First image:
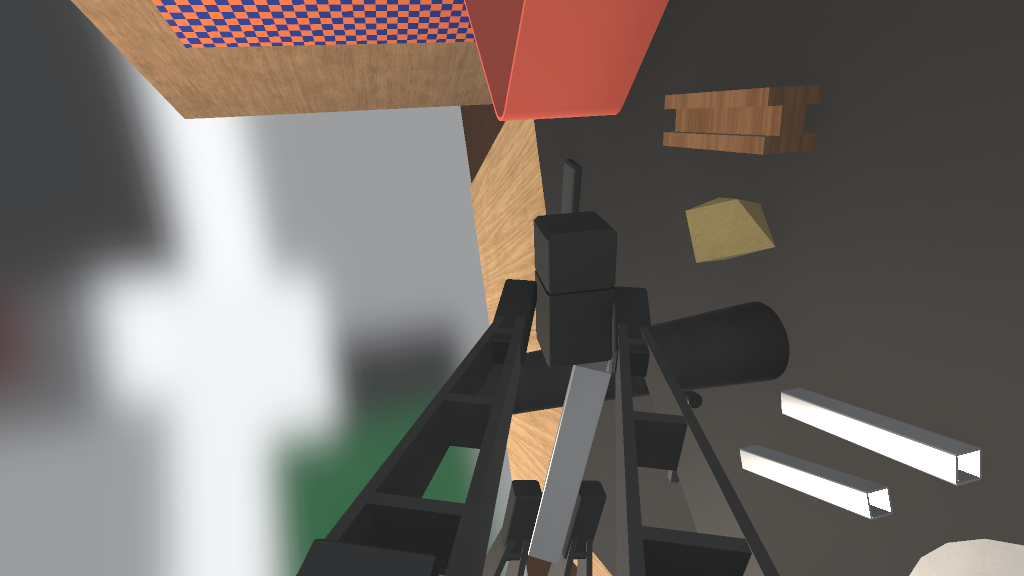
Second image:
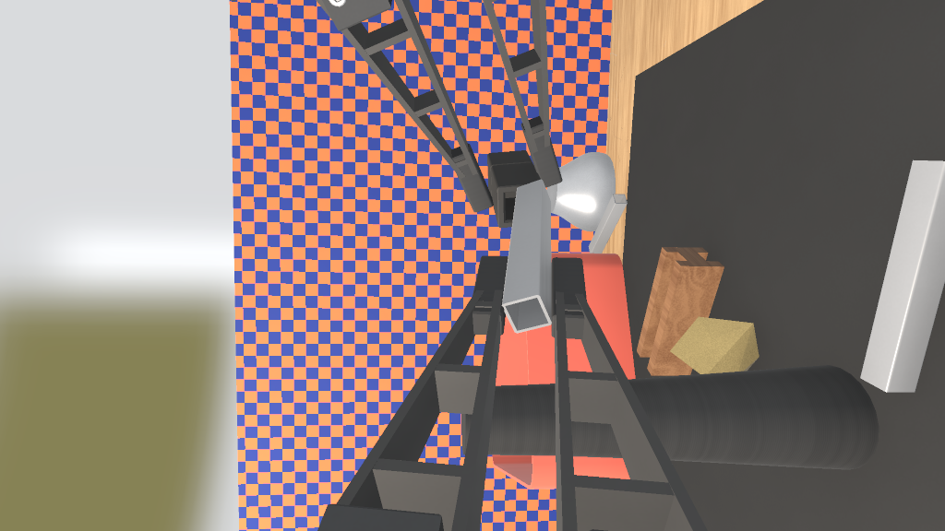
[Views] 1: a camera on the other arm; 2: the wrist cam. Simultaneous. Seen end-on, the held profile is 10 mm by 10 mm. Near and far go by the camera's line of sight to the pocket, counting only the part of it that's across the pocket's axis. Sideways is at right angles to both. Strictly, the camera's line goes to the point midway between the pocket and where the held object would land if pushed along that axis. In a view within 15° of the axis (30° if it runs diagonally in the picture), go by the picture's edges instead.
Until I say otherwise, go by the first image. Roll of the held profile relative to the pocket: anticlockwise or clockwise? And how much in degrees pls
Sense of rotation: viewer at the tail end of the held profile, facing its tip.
21 deg anticlockwise
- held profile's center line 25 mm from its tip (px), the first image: [574, 434]
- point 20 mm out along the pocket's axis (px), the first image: [571, 406]
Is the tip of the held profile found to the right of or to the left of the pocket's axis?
right
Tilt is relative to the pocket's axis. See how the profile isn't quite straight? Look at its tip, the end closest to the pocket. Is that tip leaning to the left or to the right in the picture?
Right
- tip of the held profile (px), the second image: [533, 195]
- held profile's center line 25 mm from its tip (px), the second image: [531, 227]
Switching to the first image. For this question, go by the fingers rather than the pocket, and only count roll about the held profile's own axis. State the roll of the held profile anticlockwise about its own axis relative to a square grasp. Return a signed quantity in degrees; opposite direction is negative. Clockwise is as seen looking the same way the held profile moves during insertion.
21
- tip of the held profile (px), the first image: [593, 360]
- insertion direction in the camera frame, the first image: [-0.04, -0.91, -0.42]
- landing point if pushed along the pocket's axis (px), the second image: [533, 193]
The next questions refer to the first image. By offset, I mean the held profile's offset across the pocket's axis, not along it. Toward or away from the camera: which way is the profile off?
Toward the camera
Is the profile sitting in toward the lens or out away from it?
in
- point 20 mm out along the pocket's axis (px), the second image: [530, 232]
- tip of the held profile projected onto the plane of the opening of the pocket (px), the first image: [594, 355]
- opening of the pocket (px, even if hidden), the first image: [572, 348]
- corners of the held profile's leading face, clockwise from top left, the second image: [516, 187], [542, 178], [551, 202], [525, 210]
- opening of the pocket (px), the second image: [520, 206]
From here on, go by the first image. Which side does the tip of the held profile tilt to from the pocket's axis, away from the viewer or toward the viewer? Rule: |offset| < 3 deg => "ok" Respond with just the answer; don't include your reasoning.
away
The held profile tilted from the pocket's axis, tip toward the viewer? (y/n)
no
